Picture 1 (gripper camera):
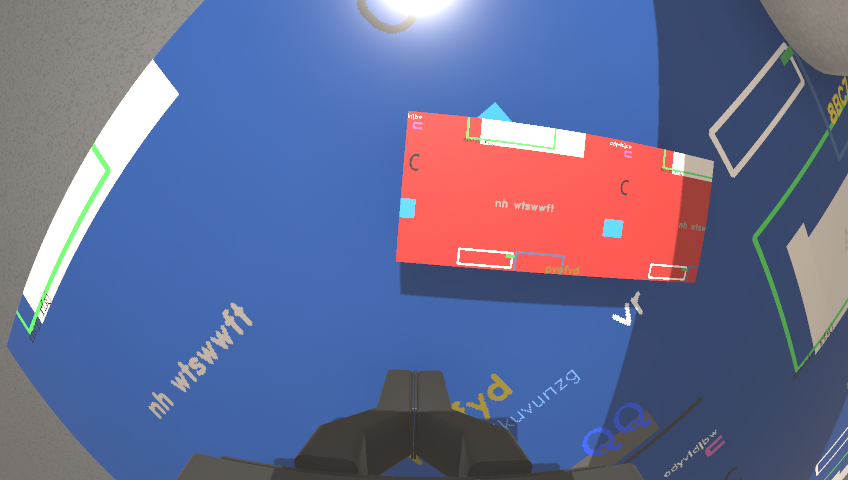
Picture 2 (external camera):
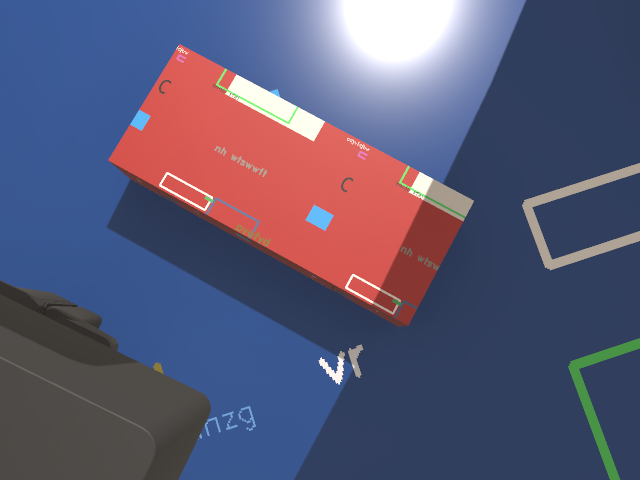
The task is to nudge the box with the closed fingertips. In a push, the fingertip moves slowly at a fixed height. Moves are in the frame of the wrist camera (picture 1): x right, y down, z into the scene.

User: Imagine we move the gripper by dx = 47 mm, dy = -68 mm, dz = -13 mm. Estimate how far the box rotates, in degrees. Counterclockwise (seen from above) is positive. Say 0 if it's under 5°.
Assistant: 0
